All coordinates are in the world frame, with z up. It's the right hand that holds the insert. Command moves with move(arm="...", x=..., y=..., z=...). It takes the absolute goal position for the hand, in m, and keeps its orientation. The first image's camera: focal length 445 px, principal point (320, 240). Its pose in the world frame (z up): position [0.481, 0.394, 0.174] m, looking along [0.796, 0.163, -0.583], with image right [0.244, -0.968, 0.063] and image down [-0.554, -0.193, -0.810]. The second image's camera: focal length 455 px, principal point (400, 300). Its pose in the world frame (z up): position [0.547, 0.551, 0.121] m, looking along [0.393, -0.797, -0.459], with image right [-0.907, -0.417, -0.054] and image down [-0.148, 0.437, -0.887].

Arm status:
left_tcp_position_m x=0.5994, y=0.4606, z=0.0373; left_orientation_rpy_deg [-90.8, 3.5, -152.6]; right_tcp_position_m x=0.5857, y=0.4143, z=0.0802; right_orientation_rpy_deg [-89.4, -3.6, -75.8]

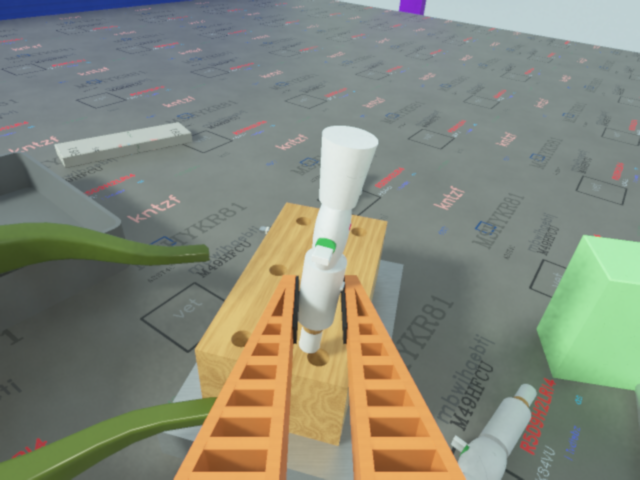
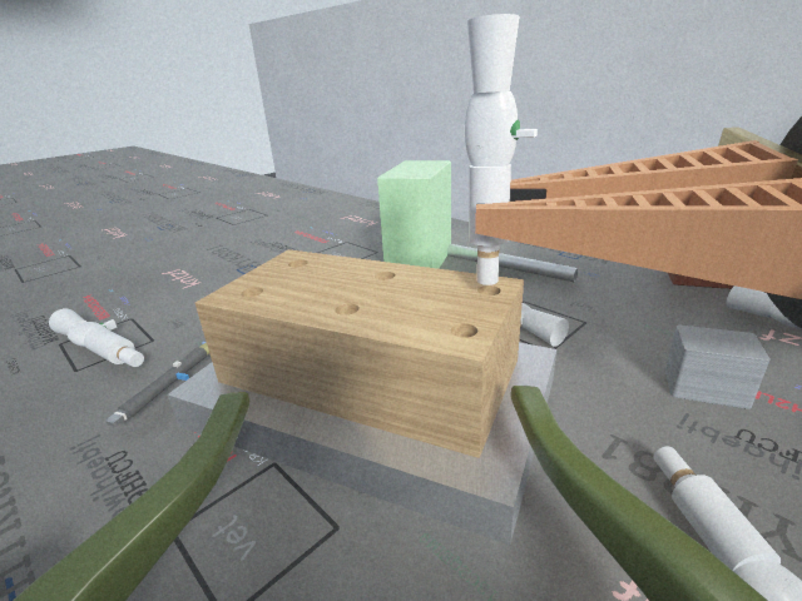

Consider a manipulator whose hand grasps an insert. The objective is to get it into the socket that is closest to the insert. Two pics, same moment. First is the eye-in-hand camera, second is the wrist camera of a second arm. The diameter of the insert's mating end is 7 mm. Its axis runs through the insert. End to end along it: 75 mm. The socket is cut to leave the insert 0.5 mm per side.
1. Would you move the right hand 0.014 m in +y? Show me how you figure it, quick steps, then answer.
Now at x=0.5857, y=0.4143, z=0.0802
Move by x=0.0000, y=0.0140, z=0.0000
x: 0.5857 + 0.0000 = 0.5857
y: 0.4143 + 0.0140 = 0.4283
z: 0.0802 + 0.0000 = 0.0802
=> move(arm="right", x=0.5857, y=0.4283, z=0.0802)
